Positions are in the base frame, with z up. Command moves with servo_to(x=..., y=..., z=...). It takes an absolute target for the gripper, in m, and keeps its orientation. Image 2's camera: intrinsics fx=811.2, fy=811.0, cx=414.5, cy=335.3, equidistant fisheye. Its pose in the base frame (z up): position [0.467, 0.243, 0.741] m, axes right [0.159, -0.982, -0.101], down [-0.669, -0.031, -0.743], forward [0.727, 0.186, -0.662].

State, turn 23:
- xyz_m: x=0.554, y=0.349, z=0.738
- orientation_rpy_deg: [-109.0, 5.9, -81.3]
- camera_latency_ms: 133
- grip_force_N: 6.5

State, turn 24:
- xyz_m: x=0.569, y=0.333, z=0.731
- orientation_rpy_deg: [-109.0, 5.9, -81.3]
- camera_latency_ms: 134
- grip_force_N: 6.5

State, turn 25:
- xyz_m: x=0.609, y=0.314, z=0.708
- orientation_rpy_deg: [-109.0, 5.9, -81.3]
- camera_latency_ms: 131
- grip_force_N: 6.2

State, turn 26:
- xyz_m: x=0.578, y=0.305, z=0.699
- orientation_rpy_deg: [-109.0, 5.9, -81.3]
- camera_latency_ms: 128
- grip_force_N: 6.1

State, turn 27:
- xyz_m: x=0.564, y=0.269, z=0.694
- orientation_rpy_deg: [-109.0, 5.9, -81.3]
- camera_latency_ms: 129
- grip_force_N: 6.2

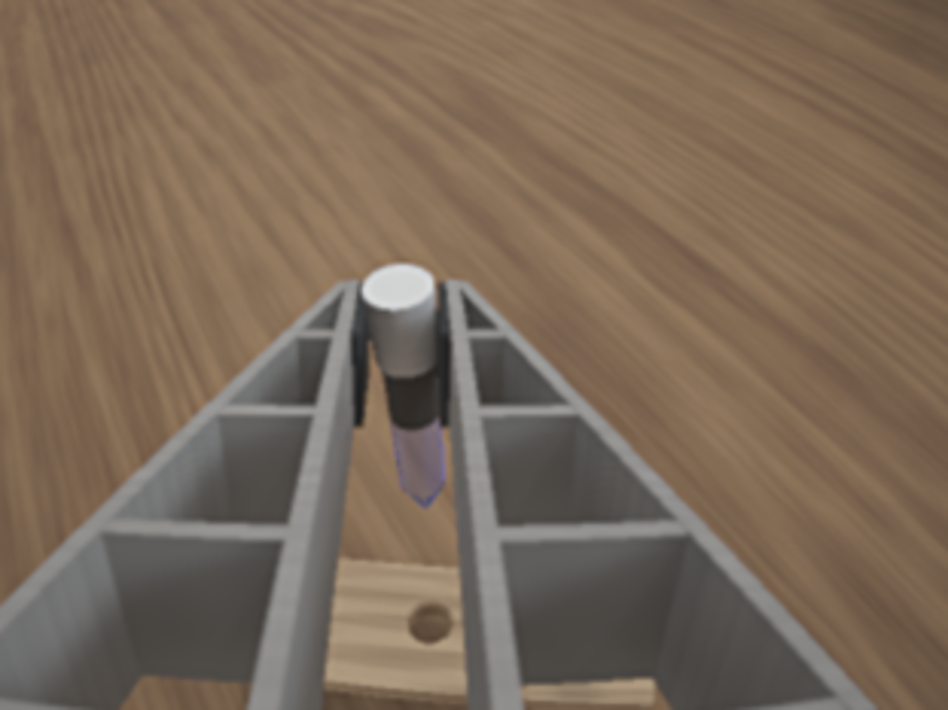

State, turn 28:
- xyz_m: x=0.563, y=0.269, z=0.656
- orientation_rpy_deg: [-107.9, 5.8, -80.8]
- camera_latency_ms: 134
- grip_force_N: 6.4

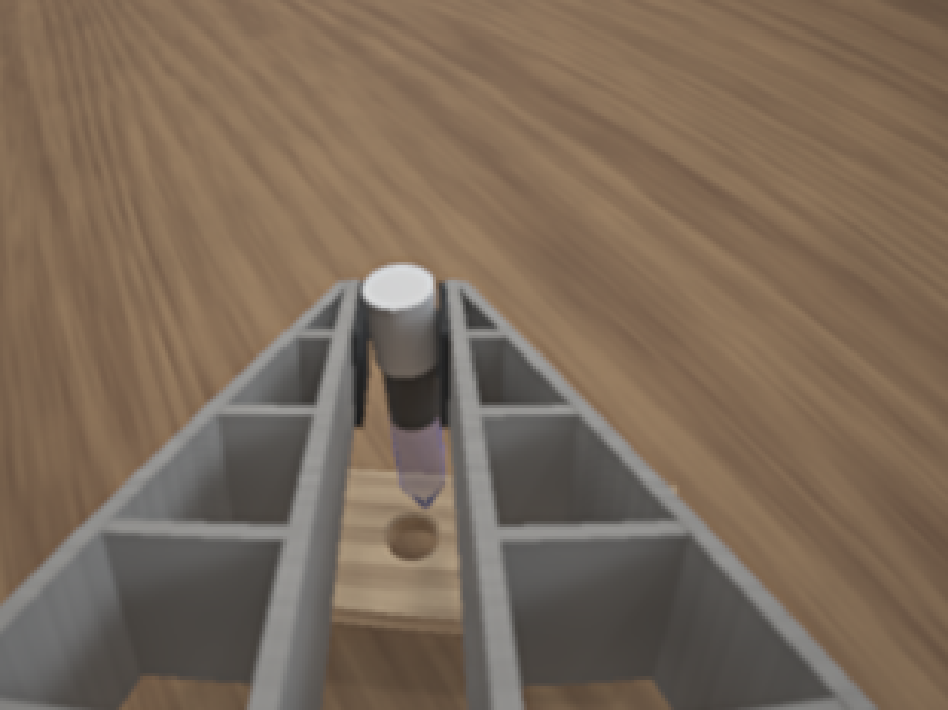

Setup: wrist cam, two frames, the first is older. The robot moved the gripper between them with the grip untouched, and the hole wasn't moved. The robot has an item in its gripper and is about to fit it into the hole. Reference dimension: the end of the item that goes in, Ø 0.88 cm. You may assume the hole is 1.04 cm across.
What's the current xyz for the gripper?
x=0.563, y=0.269, z=0.656
